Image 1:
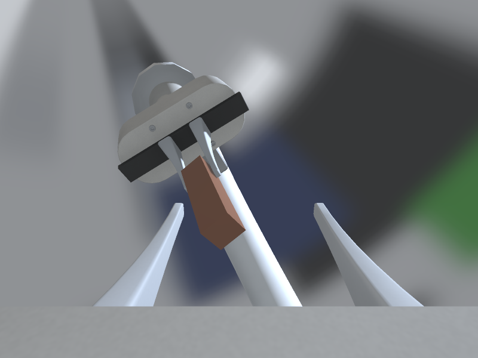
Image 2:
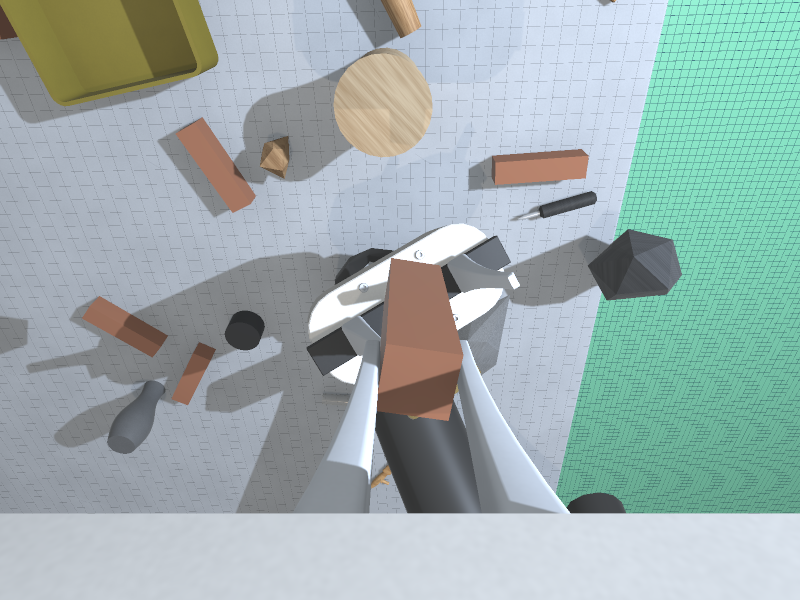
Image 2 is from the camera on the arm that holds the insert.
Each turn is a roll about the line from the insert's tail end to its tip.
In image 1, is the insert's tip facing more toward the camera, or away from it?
toward
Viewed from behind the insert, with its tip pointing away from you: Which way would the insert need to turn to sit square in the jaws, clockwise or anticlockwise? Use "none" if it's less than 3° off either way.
anticlockwise
